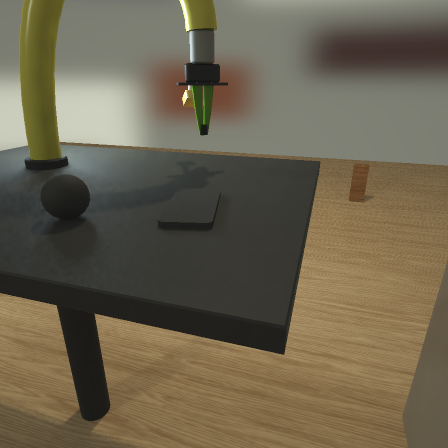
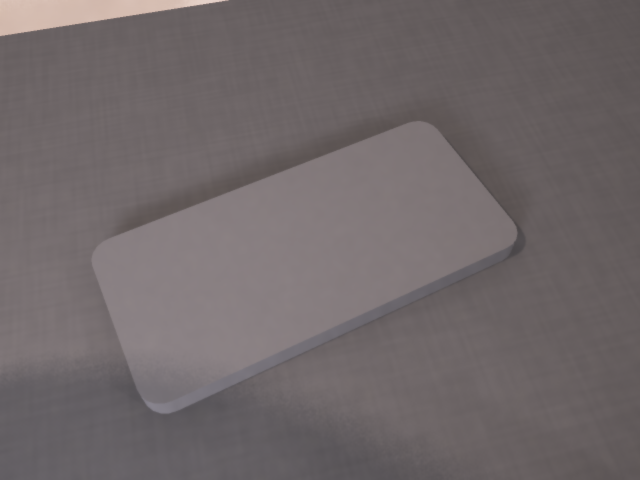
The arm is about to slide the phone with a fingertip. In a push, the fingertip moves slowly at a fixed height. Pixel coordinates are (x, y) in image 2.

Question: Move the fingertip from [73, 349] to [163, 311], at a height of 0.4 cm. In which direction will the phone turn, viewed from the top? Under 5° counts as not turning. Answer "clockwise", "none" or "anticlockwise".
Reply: none
